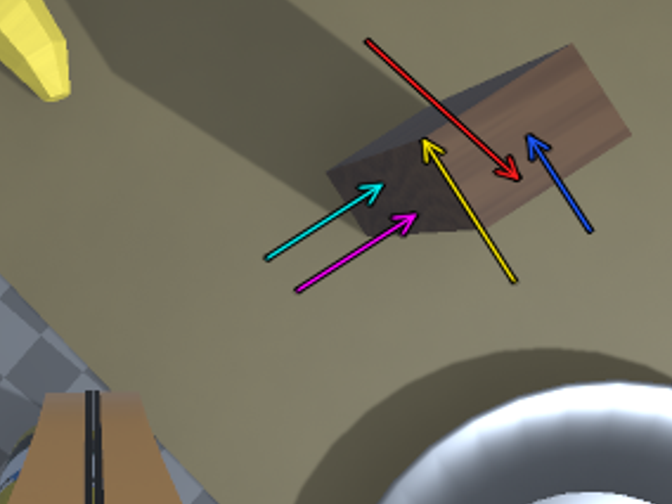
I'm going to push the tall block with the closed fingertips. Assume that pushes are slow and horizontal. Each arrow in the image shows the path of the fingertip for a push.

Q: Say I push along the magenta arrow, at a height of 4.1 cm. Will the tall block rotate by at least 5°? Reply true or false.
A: true
